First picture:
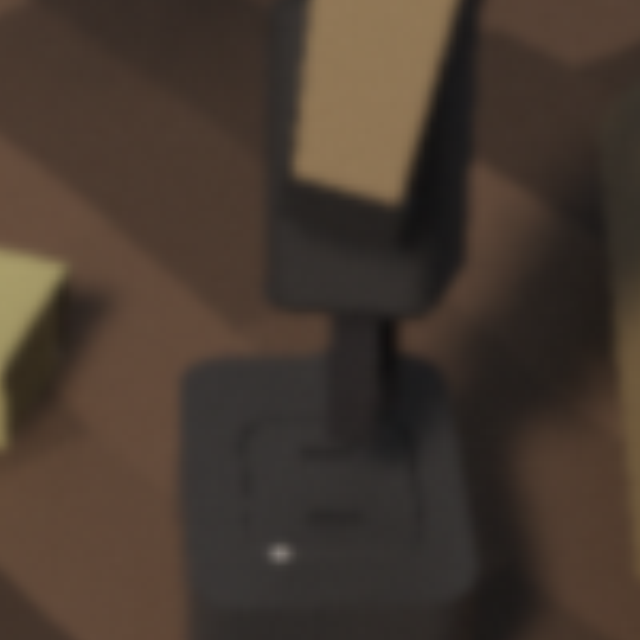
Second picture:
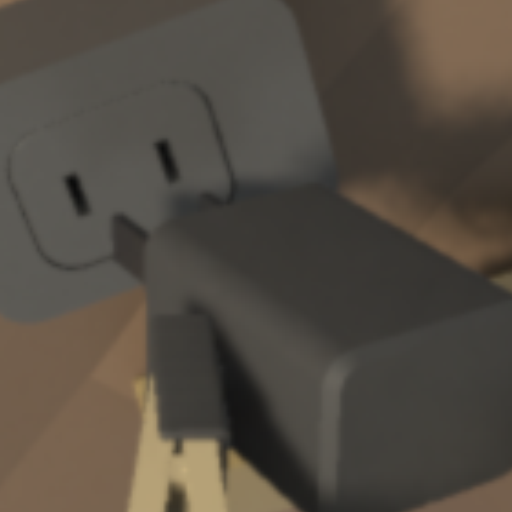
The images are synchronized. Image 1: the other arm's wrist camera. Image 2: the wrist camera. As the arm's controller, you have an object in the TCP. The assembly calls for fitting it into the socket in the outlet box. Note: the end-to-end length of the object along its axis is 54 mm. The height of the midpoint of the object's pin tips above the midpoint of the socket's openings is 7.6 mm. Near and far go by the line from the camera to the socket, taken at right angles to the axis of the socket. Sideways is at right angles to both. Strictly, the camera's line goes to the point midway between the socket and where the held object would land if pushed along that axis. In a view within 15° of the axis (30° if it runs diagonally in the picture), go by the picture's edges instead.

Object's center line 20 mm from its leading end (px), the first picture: [367, 272]
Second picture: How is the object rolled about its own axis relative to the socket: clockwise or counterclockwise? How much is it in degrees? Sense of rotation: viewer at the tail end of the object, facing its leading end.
Clockwise, 18°
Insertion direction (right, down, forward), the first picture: [0.03, 0.65, 0.76]
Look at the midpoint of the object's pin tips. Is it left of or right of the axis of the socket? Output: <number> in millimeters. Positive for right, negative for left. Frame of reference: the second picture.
2
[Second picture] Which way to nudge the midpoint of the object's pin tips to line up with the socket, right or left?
Left
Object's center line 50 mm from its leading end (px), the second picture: [408, 404]
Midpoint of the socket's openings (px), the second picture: [122, 178]
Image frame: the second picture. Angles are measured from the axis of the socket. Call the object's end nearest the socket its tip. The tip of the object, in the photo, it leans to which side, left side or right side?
left
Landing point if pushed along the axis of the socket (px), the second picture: [147, 195]
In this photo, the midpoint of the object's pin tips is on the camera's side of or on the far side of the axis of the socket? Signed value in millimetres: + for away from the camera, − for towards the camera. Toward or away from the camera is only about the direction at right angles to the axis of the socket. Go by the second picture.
4
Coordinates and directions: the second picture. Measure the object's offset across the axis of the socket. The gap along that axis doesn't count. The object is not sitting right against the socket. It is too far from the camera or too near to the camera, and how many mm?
Too far from the camera, by 4 mm.
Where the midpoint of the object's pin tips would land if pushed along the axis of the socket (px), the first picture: [358, 471]
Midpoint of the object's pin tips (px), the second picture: [159, 224]
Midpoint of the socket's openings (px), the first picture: [330, 484]
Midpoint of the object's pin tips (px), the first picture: [362, 425]
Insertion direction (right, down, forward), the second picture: [-0.13, -0.49, 0.86]
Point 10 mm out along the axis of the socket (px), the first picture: [334, 423]
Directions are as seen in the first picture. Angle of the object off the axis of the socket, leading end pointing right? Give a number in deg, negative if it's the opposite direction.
2
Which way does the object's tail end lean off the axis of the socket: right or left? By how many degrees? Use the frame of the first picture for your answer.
Left, 2°
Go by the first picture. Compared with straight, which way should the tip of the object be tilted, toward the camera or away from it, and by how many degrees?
Away from the camera, 19°
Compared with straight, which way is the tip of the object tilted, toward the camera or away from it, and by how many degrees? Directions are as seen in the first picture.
Toward the camera, 19°
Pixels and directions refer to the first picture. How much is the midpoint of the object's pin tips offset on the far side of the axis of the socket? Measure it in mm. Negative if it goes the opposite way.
3
